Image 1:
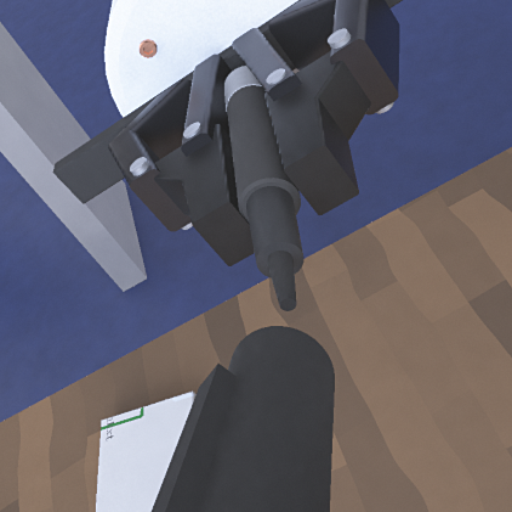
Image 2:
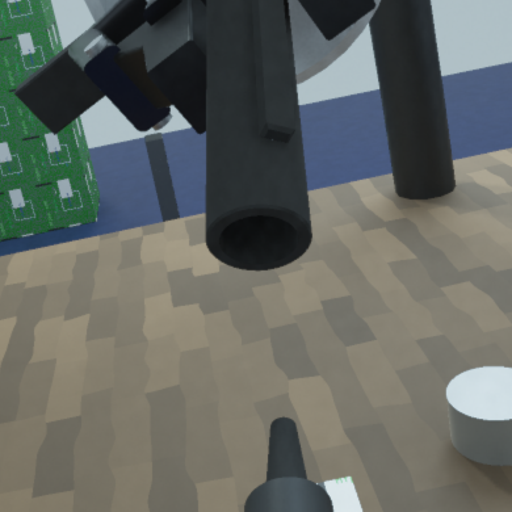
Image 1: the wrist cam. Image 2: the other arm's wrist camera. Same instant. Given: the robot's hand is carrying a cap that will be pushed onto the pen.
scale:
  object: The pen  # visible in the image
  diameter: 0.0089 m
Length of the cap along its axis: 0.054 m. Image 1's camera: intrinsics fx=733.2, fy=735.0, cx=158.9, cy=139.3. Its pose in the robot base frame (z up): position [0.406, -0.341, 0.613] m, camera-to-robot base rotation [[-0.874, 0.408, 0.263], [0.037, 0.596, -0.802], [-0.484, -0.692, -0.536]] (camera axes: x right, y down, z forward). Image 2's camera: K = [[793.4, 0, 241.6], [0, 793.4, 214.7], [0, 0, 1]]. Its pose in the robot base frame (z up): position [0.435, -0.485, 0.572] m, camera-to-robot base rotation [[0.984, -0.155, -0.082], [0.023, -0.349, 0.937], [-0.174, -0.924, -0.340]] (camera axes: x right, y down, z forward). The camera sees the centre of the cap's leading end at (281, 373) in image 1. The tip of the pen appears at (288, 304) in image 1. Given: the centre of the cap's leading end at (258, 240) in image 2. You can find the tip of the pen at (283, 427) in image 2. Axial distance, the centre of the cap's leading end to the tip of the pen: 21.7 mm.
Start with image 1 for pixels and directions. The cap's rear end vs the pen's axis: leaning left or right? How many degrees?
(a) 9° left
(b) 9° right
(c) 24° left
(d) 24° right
a

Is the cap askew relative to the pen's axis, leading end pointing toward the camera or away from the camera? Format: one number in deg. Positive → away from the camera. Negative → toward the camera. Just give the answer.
21

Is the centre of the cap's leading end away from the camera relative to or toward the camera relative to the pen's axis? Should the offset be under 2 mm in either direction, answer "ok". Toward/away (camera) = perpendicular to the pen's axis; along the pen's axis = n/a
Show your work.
Image 1: leading end at (281, 373), pen at (288, 304)
Image 2: leading end at (258, 240), pen at (283, 427)
Let g be the gap along the axis, d the offset away from image 1's camera, and s the offset to the right in image 1
s ≈ -2.4 mm
In image 1 it looks 8.1 mm out along the axis: 0.69 g + 0.73 d + 0.01 s = 8.1
In image 2 it looks 21.8 mm out along the axis: 0.68 g - 0.68 d - 0.29 s = 21.8
Solving: g = 21.7 mm, d = -9.4 mm
Answer: toward
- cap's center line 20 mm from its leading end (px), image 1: (264, 473)
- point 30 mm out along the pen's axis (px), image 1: (319, 478)
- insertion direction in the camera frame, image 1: [0.02, -0.50, 0.86]
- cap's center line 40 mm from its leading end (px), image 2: (249, 33)
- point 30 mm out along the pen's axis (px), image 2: (273, 272)
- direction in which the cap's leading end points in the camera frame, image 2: [0.02, 0.77, -0.64]
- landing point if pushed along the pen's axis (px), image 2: (262, 351)
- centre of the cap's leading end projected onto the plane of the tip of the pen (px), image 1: (264, 260)

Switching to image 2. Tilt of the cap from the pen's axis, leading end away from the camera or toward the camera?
away

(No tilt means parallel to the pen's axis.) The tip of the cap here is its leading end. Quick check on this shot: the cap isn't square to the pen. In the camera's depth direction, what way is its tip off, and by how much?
Away from the camera, 23°
